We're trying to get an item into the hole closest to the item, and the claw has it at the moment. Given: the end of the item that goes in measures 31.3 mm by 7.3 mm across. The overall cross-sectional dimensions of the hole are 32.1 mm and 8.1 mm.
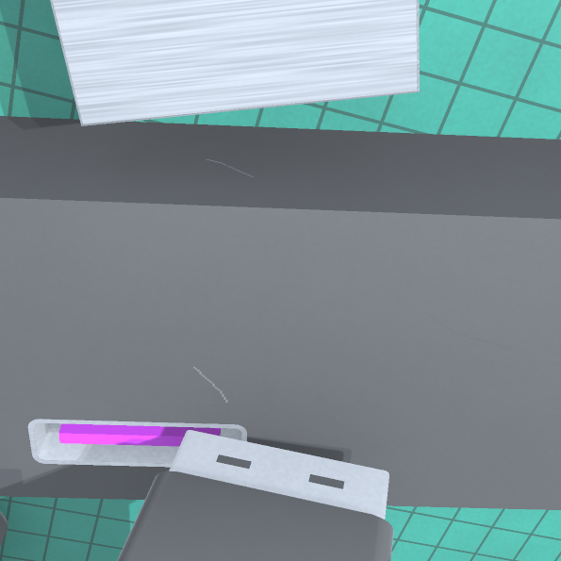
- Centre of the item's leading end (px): (284, 465)
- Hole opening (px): (138, 444)
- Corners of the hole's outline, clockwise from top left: (32, 422), (242, 428), (240, 465), (38, 459)
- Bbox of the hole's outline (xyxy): [32, 422, 242, 465]
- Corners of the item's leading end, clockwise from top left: (186, 427), (390, 470), (384, 504), (186, 461)
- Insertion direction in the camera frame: [-0.01, -0.48, 0.88]
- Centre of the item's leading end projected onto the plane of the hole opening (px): (284, 447)

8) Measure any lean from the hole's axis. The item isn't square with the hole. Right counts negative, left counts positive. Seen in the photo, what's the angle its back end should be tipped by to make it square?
-13°

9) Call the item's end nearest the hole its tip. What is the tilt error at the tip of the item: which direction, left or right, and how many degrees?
Right, 13°
